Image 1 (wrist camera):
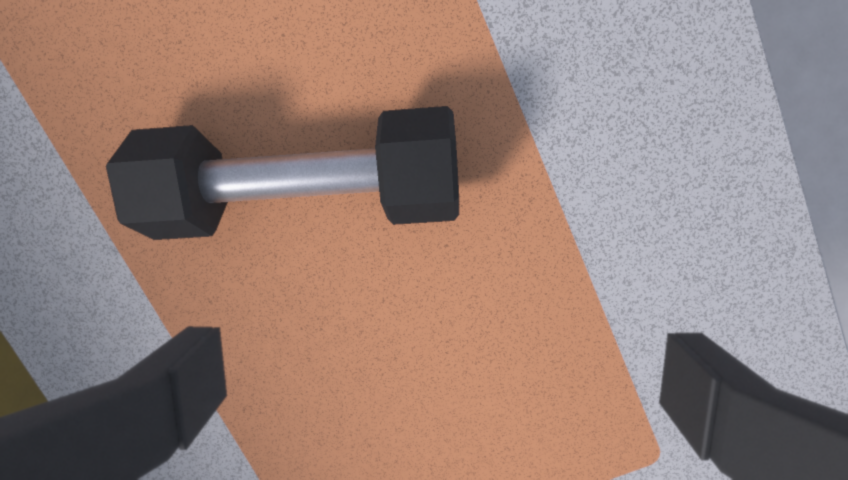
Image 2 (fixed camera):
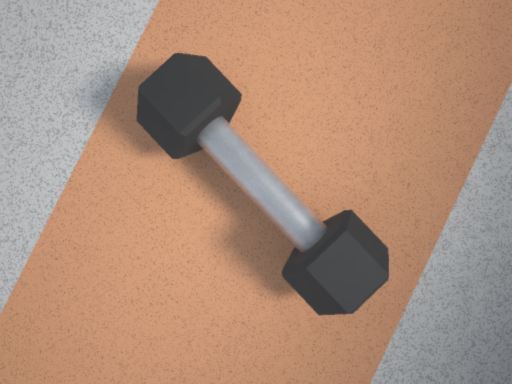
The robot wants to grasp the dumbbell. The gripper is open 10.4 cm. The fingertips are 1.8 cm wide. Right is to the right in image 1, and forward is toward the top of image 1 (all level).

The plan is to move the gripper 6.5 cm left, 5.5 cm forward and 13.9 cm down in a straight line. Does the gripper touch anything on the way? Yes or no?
No
